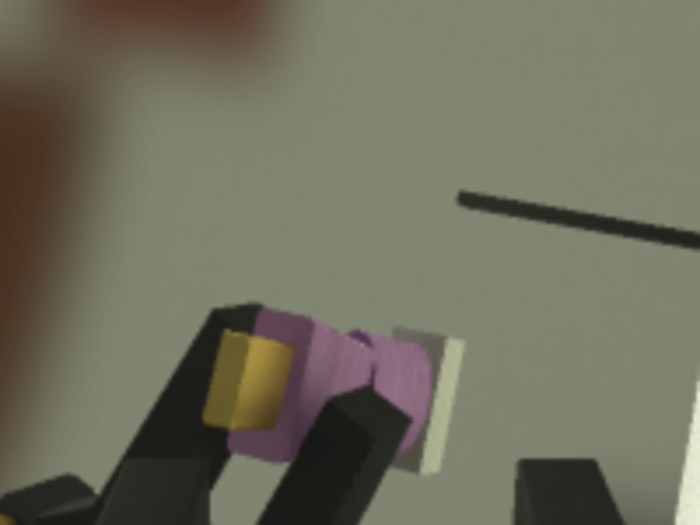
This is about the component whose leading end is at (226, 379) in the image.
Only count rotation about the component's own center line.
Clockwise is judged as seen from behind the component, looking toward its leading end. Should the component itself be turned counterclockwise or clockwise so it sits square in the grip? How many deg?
counterclockwise, 22.9°
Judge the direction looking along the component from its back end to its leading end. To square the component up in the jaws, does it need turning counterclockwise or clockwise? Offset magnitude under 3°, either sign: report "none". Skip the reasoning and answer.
counterclockwise
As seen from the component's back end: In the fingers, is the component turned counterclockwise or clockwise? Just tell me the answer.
clockwise
